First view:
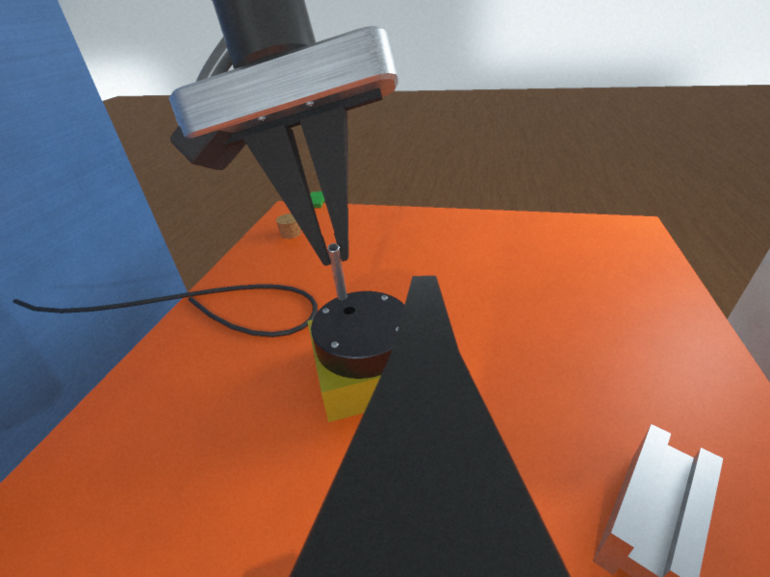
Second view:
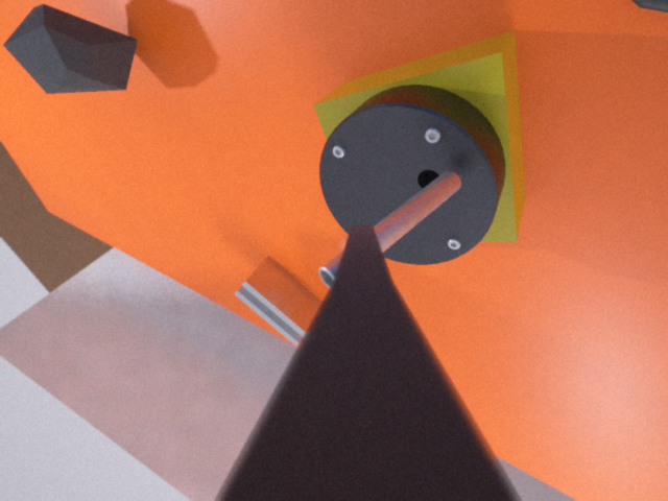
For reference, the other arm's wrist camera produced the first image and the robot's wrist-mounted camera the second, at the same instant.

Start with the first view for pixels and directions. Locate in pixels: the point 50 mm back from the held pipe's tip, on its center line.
(335, 260)

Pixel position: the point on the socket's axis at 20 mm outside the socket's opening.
(346, 291)

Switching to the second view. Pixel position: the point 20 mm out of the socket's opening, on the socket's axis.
(414, 206)

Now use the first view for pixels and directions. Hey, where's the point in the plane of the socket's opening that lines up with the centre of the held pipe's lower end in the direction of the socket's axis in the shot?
(343, 303)

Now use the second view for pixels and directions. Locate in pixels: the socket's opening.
(429, 180)

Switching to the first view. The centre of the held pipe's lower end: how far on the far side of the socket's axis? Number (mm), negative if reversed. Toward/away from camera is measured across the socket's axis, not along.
11.0

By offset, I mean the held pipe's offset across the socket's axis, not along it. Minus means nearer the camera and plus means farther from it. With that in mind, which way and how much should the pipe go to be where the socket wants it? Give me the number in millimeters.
-11.0 mm

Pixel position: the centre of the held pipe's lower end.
(342, 296)

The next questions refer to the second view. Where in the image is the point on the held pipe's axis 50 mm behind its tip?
(362, 252)

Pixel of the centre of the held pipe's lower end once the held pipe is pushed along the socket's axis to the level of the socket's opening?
(455, 171)

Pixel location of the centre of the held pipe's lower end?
(451, 181)

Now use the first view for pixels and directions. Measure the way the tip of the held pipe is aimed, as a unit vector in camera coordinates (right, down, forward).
[0.01, 0.56, 0.83]

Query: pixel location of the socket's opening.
(349, 310)

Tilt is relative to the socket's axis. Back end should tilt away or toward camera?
away

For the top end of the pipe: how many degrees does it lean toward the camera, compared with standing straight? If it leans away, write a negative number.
+19.2°
